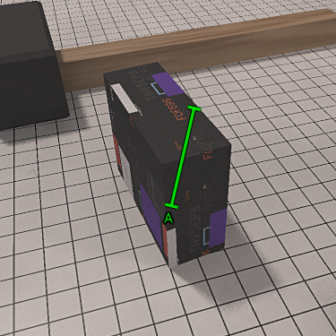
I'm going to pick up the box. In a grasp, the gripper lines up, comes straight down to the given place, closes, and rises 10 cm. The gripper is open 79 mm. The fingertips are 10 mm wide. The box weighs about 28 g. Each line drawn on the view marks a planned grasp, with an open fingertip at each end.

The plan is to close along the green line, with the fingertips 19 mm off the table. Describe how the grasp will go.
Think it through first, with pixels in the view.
Open fingertips: (171, 205) and (194, 108)
Way in: a finger hits the box at (179, 136).
Answer: A finger hits the box on the way in.
